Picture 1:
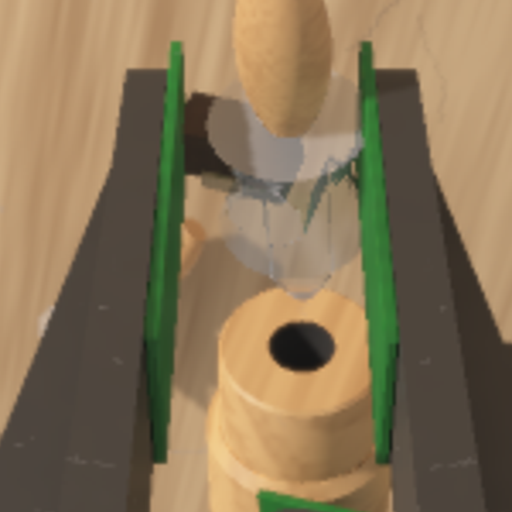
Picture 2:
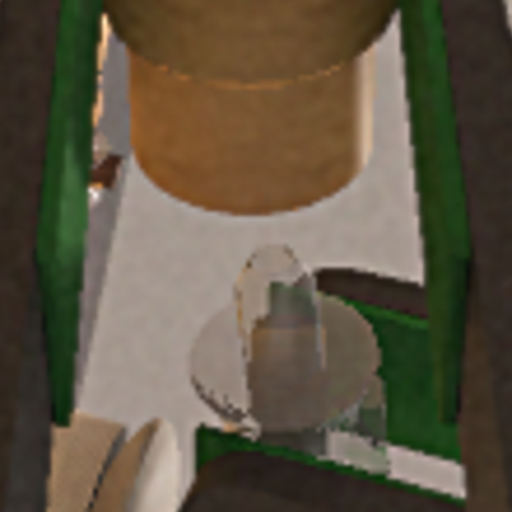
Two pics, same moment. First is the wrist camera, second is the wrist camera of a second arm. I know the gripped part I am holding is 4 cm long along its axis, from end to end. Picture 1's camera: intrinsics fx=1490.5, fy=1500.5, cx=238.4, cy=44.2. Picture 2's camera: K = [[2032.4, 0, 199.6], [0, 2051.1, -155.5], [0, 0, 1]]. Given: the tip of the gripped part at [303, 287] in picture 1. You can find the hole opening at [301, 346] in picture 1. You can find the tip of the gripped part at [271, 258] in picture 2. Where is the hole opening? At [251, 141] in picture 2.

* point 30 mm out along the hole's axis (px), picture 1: [305, 124]
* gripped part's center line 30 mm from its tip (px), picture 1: [284, 59]
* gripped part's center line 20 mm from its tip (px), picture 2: [294, 448]
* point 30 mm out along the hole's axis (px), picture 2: [255, 449]
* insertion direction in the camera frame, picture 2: [-0.02, -0.87, -0.49]
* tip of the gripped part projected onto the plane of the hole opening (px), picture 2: [271, 145]
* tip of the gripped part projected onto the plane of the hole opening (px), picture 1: [301, 357]
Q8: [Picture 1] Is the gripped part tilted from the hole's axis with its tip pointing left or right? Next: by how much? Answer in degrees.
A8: right, 4°
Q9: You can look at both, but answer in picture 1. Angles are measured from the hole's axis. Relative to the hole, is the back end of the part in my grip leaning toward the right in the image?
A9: No
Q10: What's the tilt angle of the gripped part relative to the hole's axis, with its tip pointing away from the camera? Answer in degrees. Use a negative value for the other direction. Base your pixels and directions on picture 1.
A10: +4
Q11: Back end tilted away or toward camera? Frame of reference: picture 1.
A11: toward
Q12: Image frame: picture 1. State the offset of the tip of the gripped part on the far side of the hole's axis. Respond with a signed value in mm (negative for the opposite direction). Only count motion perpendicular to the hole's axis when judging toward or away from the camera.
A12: -1
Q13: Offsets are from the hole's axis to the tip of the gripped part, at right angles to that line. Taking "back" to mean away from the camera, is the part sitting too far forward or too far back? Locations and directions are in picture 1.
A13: too far forward
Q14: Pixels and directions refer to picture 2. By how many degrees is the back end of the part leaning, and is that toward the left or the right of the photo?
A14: 5°, toward the right.
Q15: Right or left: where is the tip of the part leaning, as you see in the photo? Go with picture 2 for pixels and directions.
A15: left
